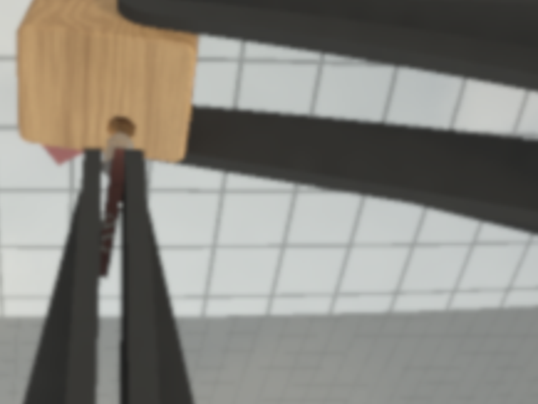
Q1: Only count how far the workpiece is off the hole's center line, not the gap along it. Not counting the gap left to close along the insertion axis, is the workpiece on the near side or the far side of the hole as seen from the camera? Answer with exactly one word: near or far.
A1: near
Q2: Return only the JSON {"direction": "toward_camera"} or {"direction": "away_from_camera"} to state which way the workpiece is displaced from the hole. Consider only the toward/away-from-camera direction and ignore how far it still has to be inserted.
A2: {"direction": "toward_camera"}
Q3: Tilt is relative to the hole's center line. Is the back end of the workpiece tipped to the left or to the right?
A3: right
